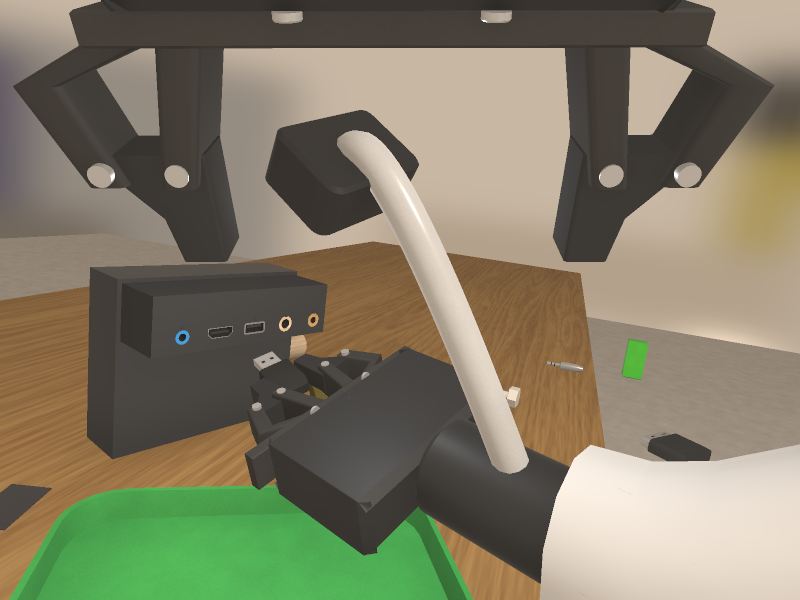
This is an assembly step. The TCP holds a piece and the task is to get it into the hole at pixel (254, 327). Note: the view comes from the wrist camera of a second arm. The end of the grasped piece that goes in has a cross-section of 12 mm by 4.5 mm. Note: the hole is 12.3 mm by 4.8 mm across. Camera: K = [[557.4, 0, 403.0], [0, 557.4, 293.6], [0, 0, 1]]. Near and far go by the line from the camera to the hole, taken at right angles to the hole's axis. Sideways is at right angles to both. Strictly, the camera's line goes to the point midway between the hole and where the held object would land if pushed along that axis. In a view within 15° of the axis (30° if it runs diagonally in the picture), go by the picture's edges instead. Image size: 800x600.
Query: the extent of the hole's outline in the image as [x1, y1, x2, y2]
[245, 322, 263, 333]
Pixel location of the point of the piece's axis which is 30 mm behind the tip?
[290, 385]
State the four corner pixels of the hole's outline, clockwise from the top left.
[245, 325], [263, 322], [263, 330], [245, 333]
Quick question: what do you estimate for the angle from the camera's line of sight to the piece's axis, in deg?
44.8°
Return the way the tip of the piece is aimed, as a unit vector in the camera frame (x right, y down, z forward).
[-0.66, -0.43, 0.62]
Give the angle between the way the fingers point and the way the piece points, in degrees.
12.2°
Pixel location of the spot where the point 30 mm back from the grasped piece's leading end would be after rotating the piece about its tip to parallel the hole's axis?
[296, 373]
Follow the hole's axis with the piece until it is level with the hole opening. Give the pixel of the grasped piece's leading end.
[253, 353]
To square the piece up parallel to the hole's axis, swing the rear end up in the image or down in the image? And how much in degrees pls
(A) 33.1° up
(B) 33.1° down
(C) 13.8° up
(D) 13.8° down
C
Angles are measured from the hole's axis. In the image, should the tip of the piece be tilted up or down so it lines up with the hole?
down
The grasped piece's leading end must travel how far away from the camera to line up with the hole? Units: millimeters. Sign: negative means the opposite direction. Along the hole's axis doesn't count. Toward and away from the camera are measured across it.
-7.2
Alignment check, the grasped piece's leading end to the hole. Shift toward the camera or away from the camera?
toward
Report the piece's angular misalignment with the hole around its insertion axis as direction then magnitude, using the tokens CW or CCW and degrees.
CCW 18.7
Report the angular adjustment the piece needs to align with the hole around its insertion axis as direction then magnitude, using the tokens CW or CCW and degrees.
CW 18.7
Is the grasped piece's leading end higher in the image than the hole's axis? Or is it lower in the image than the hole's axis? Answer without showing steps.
lower
